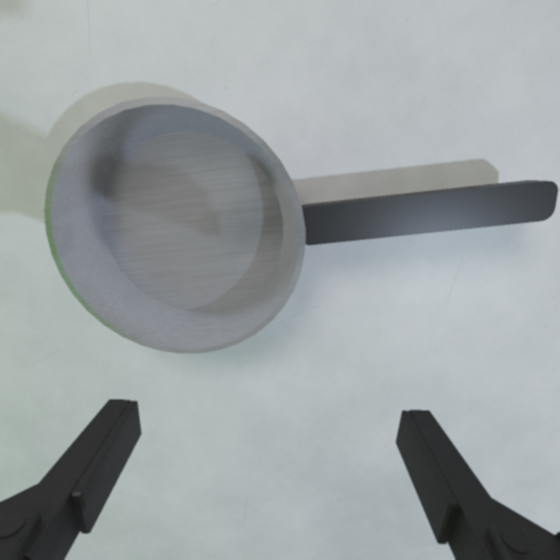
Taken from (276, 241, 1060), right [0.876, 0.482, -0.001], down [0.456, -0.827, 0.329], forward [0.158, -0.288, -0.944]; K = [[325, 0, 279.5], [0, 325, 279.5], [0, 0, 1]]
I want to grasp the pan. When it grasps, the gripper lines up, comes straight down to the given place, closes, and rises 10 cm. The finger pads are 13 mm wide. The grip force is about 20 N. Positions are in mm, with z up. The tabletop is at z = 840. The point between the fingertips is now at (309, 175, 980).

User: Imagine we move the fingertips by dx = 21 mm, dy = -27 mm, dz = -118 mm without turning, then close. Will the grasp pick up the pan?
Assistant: No

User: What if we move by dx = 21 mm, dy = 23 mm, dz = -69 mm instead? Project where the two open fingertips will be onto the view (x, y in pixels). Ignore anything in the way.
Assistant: (253, 299) and (412, 305)

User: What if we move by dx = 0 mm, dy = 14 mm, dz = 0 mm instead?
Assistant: (157, 382) and (425, 392)

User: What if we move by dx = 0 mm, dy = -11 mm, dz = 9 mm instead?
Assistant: (113, 467) and (386, 476)

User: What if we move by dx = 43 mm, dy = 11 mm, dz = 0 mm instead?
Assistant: (282, 445) and (528, 454)

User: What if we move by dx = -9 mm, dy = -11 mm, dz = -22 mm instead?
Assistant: (131, 384) and (340, 392)

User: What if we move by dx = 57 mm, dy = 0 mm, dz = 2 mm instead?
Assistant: (301, 488) and (539, 495)

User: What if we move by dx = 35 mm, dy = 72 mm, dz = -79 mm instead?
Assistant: (327, 222) and (488, 229)

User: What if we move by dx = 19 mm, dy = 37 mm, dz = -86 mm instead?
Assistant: (264, 264) and (412, 270)
